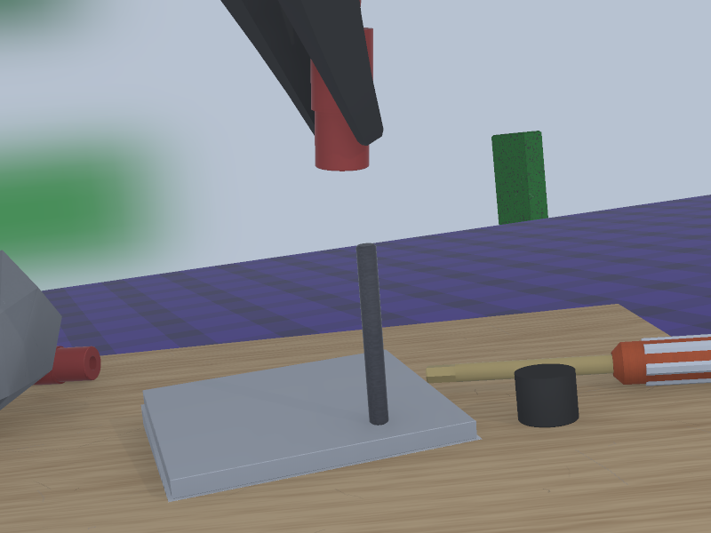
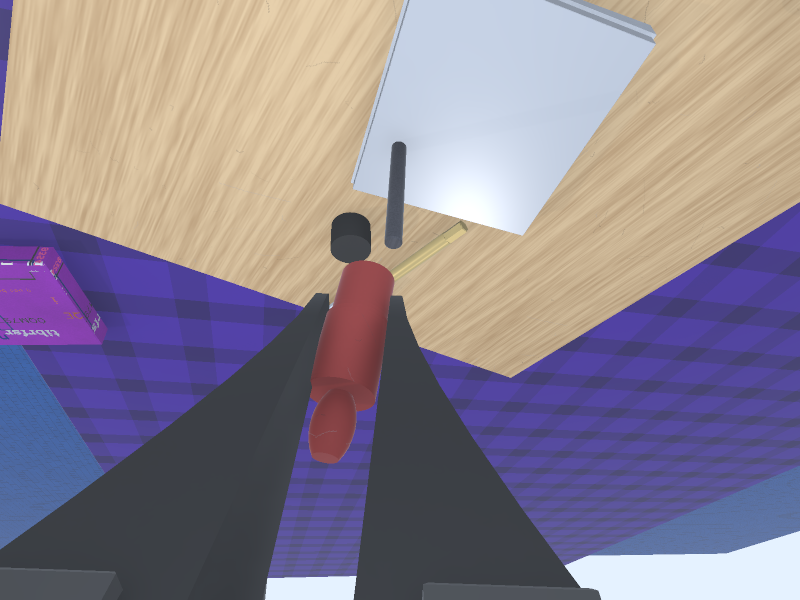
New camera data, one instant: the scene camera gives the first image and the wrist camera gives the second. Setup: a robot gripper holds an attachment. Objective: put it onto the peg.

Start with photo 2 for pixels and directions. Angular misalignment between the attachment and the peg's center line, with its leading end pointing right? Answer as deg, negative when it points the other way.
6.1

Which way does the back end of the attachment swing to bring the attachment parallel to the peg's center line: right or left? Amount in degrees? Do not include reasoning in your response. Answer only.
6.1 deg right

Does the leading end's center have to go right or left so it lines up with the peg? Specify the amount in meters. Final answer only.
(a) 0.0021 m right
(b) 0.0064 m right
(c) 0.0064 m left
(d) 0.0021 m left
b

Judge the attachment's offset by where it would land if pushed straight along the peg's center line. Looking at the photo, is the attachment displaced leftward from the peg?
Yes

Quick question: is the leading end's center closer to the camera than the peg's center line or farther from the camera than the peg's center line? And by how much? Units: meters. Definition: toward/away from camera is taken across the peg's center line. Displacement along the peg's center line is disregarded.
0.0092 m closer

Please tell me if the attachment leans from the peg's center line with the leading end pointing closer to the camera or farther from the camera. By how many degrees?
1.6 deg closer
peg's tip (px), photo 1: (365, 244)
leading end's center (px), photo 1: (342, 166)
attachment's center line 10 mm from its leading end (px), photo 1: (342, 128)
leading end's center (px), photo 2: (368, 278)
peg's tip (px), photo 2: (393, 243)
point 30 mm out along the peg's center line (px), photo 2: (388, 319)
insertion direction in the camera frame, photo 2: [0.03, -0.77, 0.63]
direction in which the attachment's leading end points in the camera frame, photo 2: [0.14, -0.78, 0.61]
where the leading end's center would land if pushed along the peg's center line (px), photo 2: (374, 219)
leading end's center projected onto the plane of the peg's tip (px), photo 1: (348, 253)
